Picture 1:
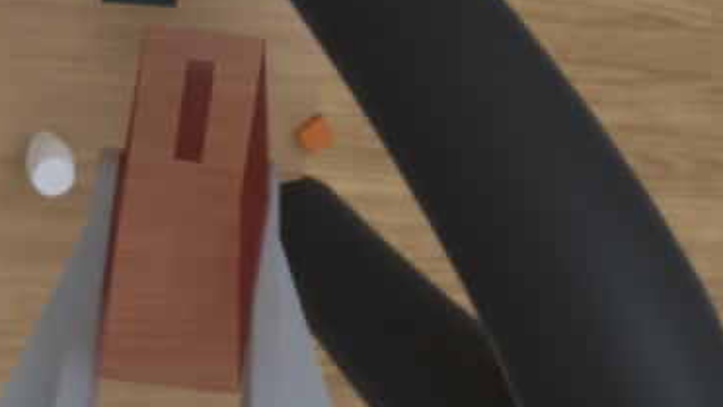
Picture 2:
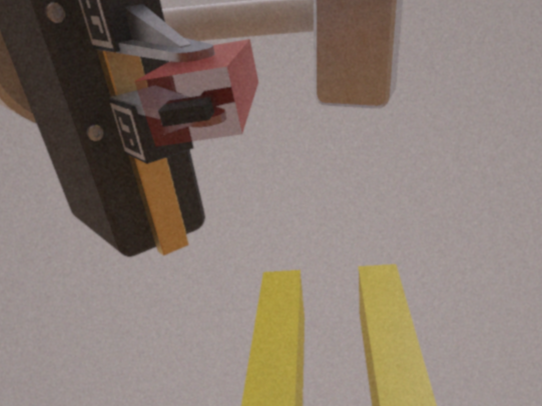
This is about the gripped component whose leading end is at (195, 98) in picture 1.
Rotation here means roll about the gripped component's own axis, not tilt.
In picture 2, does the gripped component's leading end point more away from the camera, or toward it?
Toward
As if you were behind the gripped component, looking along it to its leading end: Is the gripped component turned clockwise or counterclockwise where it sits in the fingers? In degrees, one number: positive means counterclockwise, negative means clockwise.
-3
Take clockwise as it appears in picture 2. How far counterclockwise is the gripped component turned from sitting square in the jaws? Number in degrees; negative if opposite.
+3
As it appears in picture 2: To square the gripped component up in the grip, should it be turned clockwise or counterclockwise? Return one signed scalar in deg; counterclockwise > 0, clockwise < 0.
-3
